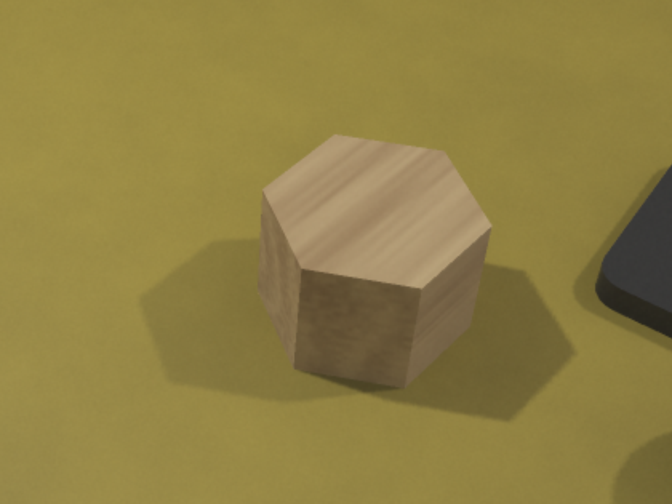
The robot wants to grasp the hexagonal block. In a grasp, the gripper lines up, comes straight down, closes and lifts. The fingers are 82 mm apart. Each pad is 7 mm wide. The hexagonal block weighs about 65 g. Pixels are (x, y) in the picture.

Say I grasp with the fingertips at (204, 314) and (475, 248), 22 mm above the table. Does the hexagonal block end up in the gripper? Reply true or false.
true
